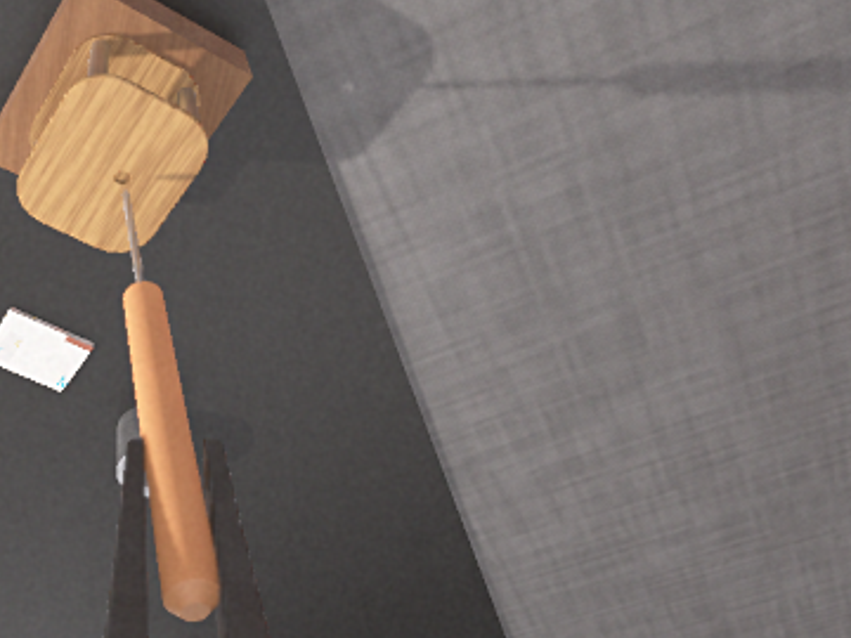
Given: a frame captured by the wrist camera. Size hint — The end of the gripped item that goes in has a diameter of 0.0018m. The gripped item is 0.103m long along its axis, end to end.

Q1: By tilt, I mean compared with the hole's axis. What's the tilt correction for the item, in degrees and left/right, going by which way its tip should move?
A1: 5.2° right
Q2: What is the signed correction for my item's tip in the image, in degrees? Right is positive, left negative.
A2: 5.2°
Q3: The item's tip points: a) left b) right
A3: a
